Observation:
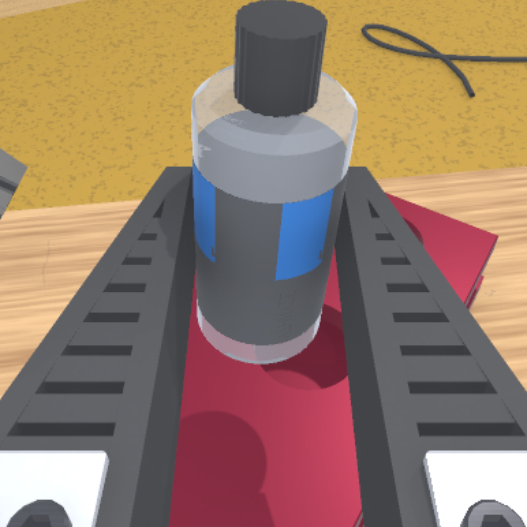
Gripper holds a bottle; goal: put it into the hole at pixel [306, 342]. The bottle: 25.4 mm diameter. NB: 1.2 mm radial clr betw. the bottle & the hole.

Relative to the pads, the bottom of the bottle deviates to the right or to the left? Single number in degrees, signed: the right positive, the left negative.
-3.3
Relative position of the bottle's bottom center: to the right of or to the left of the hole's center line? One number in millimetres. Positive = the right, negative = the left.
-11.4
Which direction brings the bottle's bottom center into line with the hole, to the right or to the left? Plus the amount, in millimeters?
right, 11.4 mm
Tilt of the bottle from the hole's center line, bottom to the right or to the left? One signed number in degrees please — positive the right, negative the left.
-3.2
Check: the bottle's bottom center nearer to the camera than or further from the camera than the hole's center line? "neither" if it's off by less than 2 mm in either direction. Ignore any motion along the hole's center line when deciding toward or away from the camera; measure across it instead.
nearer
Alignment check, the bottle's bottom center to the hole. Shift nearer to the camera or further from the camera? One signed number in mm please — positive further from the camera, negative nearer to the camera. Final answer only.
15.6
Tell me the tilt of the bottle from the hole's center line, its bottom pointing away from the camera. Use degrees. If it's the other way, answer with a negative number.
-0.5
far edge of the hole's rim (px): [306, 300]
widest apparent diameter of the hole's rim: 106 px
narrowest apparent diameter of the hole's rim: 89 px
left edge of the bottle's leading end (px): [207, 313]
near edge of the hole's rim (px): [306, 390]
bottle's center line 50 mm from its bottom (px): [274, 115]
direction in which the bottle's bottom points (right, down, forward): [-0.06, 0.75, 0.66]
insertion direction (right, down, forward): [0.00, 0.75, 0.66]
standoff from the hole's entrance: 30.3 mm
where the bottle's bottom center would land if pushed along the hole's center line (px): [259, 394]
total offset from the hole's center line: 19.3 mm
